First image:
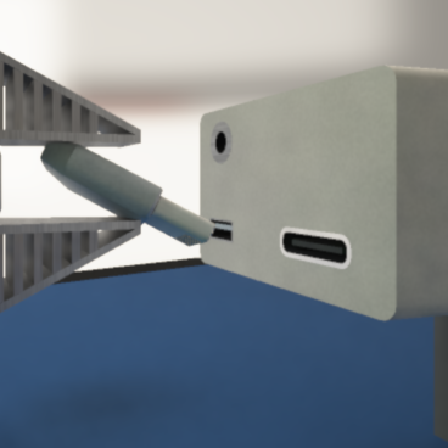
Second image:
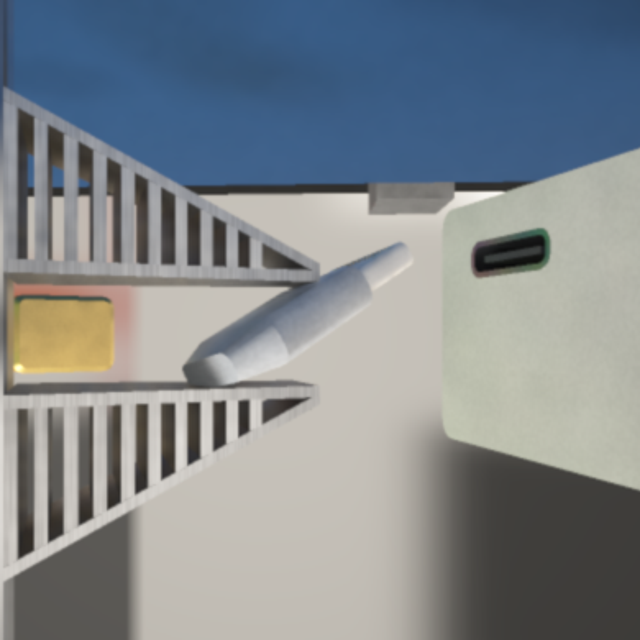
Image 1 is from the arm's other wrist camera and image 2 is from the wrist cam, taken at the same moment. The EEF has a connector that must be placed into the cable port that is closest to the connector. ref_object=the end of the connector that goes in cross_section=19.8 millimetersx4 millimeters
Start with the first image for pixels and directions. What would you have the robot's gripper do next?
Swing the connector's back end 30 degrees down in the image and 17 degrees closer to the camera, pivoting on its tip. Roll it 6 degrees clockwise, as seen from its back end. Move the connector 2.8 mm down in the image. Then push it straight in.
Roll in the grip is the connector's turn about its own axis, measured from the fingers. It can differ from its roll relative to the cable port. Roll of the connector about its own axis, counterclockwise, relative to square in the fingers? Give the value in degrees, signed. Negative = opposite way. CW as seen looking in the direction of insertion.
11
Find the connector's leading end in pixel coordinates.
(201, 236)
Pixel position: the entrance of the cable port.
(312, 246)
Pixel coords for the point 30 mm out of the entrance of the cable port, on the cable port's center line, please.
(185, 251)
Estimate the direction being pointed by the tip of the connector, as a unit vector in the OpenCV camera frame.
[0.88, 0.47, -0.08]
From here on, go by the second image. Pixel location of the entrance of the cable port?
(507, 254)
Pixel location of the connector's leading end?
(370, 267)
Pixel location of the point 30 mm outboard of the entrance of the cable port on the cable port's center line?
(350, 249)
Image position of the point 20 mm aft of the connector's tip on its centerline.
(287, 321)
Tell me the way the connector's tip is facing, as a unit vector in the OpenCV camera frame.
[0.71, -0.47, 0.52]
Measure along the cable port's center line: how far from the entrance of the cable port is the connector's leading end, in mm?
26.4 mm
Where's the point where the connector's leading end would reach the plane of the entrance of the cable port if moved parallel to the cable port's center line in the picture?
(507, 270)
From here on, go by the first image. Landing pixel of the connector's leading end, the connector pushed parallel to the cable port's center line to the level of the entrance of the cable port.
(312, 233)
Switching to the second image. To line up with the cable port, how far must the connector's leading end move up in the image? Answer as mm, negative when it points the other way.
2.8
